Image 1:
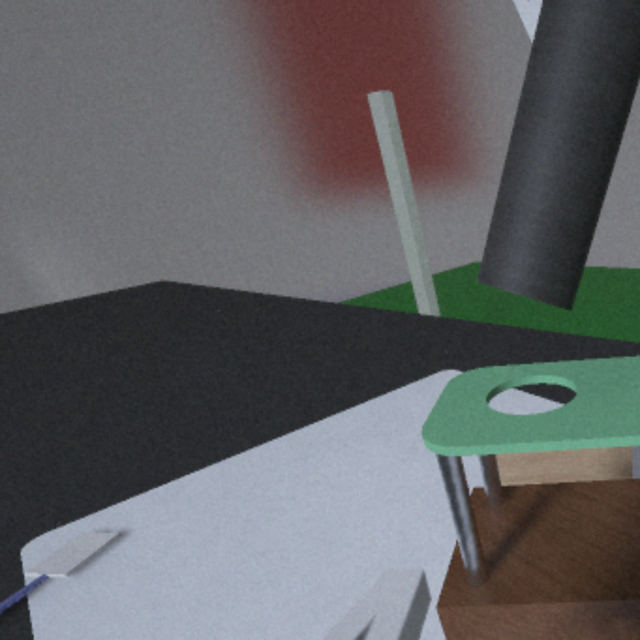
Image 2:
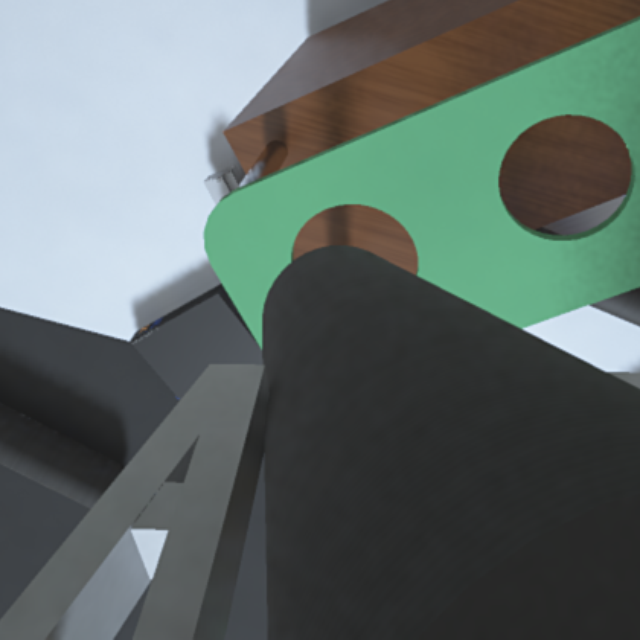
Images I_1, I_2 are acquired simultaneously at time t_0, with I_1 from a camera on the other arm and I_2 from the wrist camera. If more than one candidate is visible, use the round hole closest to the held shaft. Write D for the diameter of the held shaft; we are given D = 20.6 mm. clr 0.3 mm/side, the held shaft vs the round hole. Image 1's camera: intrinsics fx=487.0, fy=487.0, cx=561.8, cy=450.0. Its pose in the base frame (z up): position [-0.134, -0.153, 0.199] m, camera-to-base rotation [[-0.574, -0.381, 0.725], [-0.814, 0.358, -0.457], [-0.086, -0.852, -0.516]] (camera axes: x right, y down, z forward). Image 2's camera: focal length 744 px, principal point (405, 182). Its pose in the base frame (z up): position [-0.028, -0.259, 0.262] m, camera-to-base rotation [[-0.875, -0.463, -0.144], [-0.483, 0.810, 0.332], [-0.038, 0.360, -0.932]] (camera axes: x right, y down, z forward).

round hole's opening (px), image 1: (532, 393)
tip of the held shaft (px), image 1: (525, 296)
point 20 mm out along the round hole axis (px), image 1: (520, 305)
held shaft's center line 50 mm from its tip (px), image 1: (598, 19)
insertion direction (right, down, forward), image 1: [0.09, 0.85, 0.52]
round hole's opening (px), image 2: (354, 263)
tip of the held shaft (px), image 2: (338, 320)
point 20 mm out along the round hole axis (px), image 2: (340, 329)
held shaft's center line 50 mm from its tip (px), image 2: (411, 436)
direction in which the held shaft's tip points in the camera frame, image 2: [-0.19, 0.02, 0.98]
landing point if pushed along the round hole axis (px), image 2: (354, 250)
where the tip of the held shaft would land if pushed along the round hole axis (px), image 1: (536, 389)
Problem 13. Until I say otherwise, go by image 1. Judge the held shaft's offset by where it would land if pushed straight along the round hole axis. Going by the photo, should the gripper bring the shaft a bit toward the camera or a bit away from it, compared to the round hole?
A bit toward the camera, 1.9 mm.
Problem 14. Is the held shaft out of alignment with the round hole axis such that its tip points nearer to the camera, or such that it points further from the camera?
nearer
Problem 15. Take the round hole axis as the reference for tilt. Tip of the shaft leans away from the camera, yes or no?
No
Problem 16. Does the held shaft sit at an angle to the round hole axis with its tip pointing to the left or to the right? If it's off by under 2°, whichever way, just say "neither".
left
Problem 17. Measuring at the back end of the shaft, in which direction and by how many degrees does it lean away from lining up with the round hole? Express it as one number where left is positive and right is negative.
-23°
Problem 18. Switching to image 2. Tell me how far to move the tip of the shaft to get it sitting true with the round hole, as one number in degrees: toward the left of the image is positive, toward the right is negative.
-8°
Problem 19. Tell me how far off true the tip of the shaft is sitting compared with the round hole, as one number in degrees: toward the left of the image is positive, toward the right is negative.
8°
